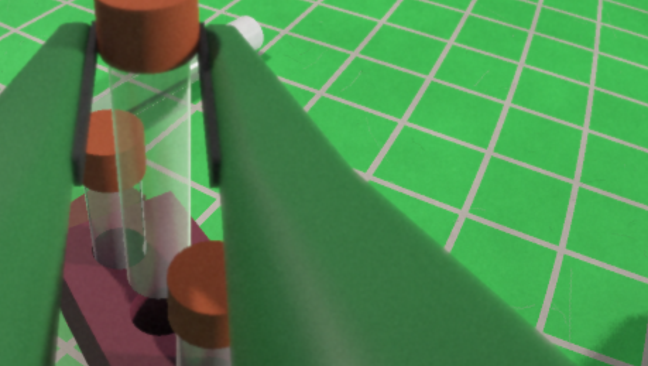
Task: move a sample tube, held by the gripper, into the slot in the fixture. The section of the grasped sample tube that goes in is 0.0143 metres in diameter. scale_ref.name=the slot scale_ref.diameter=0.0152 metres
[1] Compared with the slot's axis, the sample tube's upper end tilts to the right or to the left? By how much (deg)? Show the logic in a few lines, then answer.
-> Tip at (158, 276)
50 mm back along its center line: (150, 102)
If it were straight, that would be at (149, 102)
The difference has a component of 1.7 px to the right
At about 5.54 px/mm, that's 1.7 / 5.54 = 0.3 mm
Its upper end leans asin(0.3 / 50) = 0° that way
Answer: 0 deg
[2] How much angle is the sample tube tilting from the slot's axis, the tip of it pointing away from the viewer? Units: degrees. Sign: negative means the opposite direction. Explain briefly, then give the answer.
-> If it were straight, the sample tube would be seen about 38° from end-on
It's seen about 38° from end-on
Its upper end leans 38 - 38 = 0°
Answer: 0
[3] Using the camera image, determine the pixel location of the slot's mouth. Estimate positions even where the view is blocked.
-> (160, 311)
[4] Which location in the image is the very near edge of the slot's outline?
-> (161, 335)
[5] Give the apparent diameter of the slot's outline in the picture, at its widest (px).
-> 62 px
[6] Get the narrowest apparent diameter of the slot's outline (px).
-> 48 px
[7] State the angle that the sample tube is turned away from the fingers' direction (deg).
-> 93 deg
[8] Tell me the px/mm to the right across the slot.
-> 4.1
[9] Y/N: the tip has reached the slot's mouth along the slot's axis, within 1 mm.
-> no
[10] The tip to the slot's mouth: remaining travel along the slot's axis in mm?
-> 14.0 mm
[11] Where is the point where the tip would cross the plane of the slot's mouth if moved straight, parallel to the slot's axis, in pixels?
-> (160, 311)
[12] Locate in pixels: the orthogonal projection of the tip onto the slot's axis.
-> (158, 276)
